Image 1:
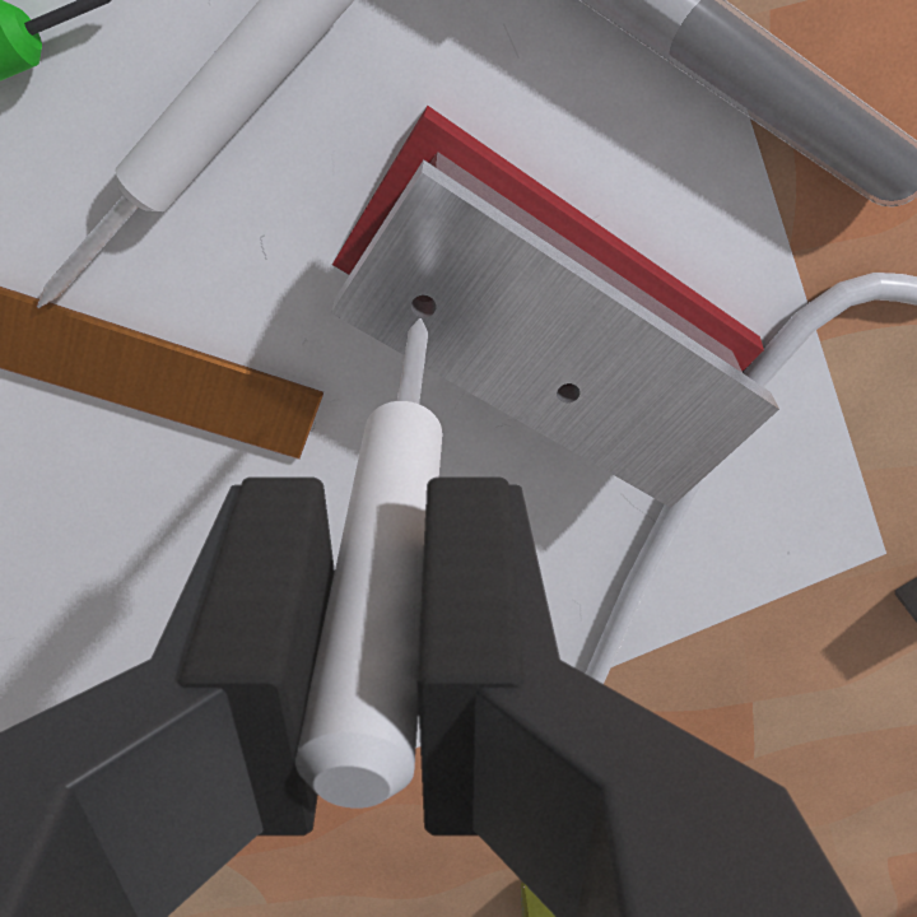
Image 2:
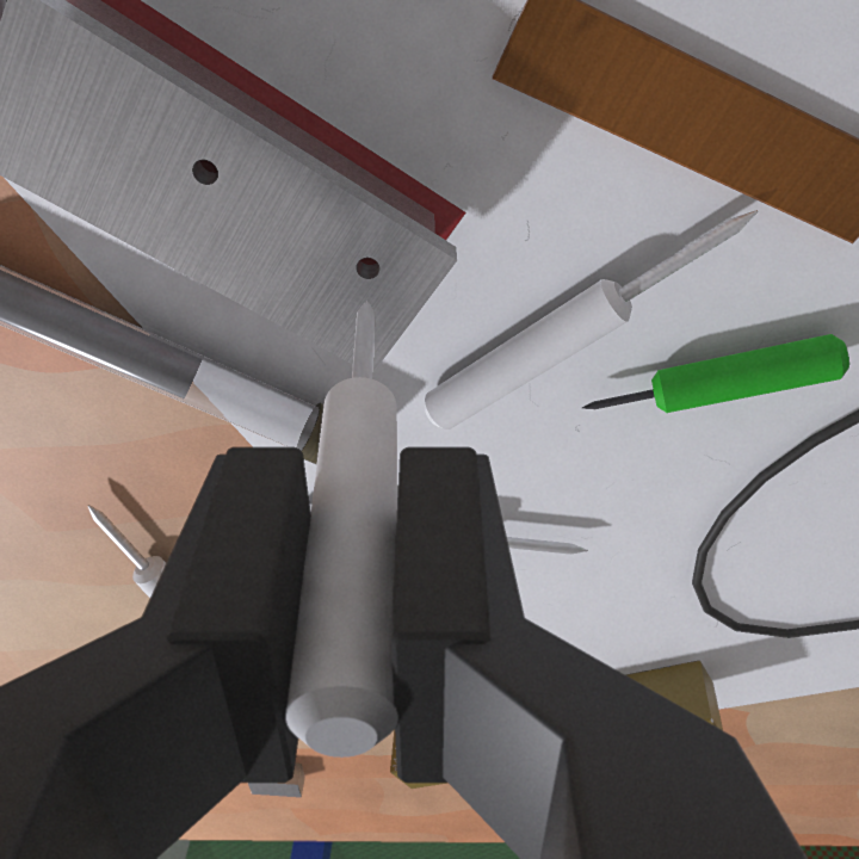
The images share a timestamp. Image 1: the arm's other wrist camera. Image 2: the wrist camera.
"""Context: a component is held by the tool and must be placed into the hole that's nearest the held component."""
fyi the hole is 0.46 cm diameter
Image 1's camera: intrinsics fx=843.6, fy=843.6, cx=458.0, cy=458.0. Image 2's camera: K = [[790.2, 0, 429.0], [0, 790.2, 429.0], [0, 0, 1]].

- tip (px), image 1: (420, 319)
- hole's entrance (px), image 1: (423, 306)
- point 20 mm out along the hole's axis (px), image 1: (418, 364)
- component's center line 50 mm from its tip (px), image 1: (391, 513)
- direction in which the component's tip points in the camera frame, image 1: [0.03, -0.61, 0.79]
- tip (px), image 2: (366, 301)
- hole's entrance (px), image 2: (367, 268)
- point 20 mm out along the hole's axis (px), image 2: (362, 320)
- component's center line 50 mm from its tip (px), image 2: (356, 482)
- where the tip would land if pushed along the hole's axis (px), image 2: (369, 279)
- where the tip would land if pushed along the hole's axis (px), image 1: (422, 295)
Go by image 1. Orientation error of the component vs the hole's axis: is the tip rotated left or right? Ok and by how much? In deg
right, 1°
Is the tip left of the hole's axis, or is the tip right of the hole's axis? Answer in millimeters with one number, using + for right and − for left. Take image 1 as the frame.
-0.4
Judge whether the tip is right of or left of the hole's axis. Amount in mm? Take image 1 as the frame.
left, 0.4 mm
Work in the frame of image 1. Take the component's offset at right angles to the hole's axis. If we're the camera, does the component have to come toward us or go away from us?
away from us
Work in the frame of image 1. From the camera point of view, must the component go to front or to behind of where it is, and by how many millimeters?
To behind, 2.2 mm
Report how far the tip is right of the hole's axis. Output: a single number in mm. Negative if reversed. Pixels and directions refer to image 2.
0.5
